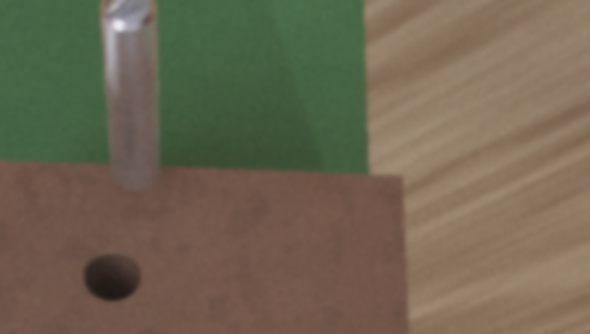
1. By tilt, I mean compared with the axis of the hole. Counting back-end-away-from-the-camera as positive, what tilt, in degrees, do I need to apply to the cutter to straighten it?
-2.5 degrees

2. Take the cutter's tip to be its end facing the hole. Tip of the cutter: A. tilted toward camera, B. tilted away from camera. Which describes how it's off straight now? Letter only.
A

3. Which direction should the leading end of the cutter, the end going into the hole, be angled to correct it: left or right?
left

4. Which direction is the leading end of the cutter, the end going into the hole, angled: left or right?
right

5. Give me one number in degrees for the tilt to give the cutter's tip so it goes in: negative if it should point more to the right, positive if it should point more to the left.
+3.1°

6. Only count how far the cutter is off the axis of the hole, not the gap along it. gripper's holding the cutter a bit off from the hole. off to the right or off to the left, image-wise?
to the right

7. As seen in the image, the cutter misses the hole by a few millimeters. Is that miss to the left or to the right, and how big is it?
To the right, 1.8 mm

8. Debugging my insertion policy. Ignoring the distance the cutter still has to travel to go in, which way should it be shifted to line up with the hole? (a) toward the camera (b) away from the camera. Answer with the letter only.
a

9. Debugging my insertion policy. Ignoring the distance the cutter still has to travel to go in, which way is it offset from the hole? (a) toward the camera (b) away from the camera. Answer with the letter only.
b

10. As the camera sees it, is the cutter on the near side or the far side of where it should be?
the far side
